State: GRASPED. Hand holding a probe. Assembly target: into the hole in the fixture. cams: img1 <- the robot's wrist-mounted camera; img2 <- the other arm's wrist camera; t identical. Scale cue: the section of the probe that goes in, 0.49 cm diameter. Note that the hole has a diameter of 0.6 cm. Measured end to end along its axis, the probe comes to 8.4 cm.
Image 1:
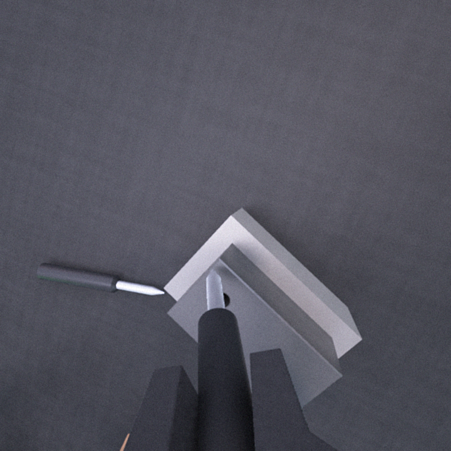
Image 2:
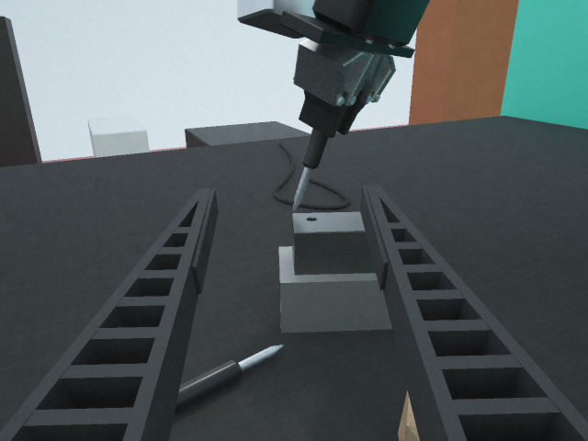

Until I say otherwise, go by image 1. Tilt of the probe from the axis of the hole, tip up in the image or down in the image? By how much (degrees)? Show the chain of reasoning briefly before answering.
Tip at [212, 270]
50 mm back along its center line: [223, 381]
If it were straight, that would be at [154, 342]
The difference has a component of 38.6 px down in the image
At about 4.49 px/mm, that's 38.6 / 4.49 = 8.6 mm
Its tail end leans asin(8.6 / 50) = 10° that way, so its tip points up in the image
Answer: up, 10°
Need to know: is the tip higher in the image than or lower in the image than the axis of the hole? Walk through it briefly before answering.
Tip at [212, 270], hole at [221, 300]
Gap along the axis ≈ 2.5 mm
Pushed straight in, it lands at [214, 268]
Its miss has a component of 32.2 px up in the image
Scale that way ≈ 2.59 px/mm
Offset = 32.2 / 2.59 = 12.4 mm
Answer: higher
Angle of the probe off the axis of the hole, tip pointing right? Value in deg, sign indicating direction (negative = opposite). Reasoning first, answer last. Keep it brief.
Tip at [212, 270]
50 mm back along its center line: [223, 381]
If it were straight, that would be at [154, 342]
The difference has a component of 64.3 px right
At about 4.72 px/mm, that's 64.3 / 4.72 = 13.6 mm
Its tail end leans asin(13.6 / 50) = 16° that way, so its tip points left
Answer: -16
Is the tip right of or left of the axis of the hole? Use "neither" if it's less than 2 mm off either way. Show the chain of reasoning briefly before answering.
Tip at [212, 270], hole at [221, 300]
Gap along the axis ≈ 2.5 mm
Pushed straight in, it lands at [214, 268]
Its miss has a component of 7.6 px left
Scale that way ≈ 2.65 px/mm
Offset = 7.6 / 2.65 = 2.9 mm
Answer: left
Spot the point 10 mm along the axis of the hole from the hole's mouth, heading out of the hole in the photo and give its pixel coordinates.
[215, 312]
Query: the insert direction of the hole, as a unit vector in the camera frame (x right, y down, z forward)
[0.19, -0.15, 0.97]
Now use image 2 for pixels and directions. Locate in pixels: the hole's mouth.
[311, 219]
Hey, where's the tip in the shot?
[294, 211]
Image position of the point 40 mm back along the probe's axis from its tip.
[314, 150]
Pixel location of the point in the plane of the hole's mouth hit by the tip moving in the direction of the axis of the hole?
[294, 215]
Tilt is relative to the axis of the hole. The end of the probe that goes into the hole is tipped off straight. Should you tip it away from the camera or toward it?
away
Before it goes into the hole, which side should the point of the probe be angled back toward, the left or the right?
It should be angled back toward the right.
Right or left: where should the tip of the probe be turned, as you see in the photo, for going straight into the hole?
right
